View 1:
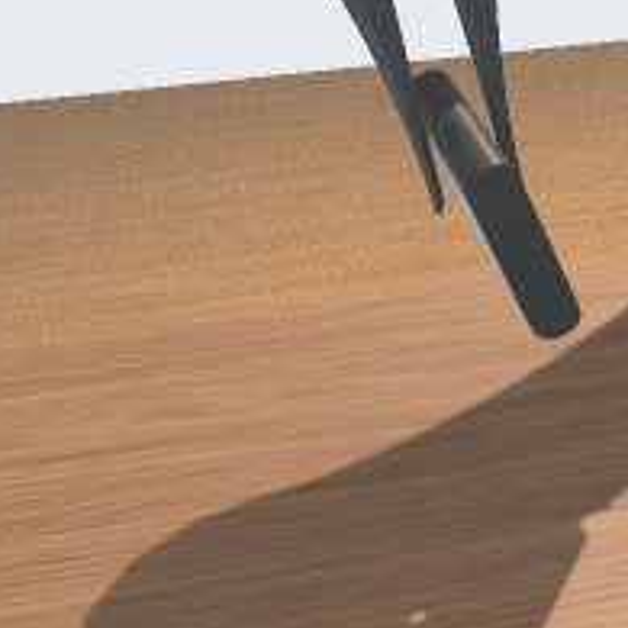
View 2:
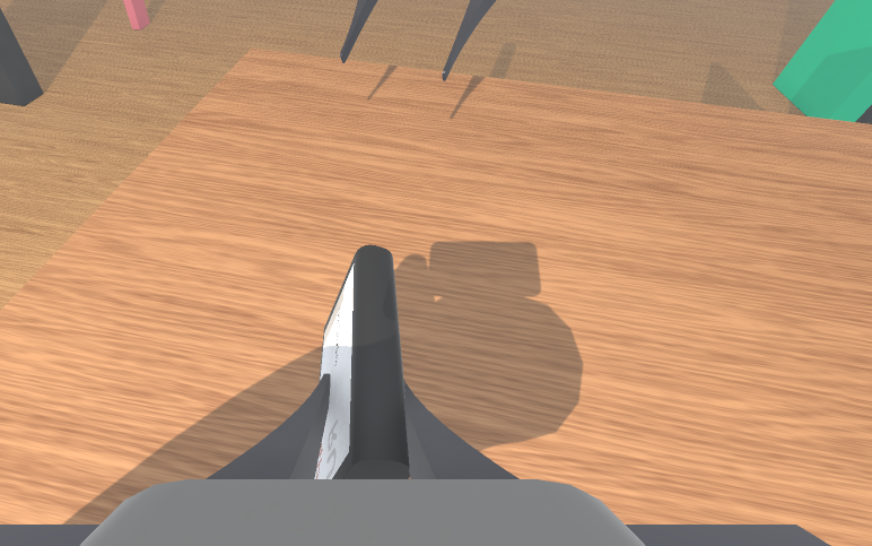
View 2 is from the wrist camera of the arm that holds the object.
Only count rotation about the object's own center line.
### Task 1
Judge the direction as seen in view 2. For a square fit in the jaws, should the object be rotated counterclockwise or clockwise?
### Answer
Counterclockwise

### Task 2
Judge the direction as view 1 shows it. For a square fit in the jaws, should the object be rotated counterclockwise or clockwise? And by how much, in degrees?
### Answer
Clockwise, 18.8°
